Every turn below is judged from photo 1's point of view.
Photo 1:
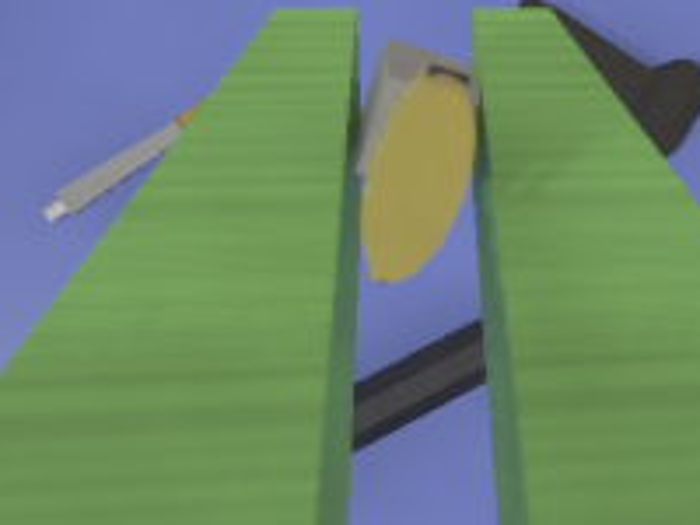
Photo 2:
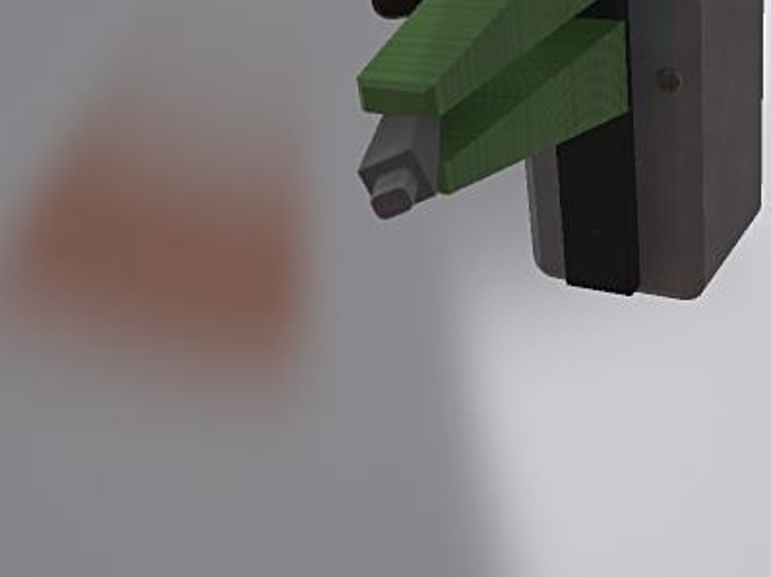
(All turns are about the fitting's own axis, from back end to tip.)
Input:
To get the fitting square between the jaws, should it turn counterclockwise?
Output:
Yes
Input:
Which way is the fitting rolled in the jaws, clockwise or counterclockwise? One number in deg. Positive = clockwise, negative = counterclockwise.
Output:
19
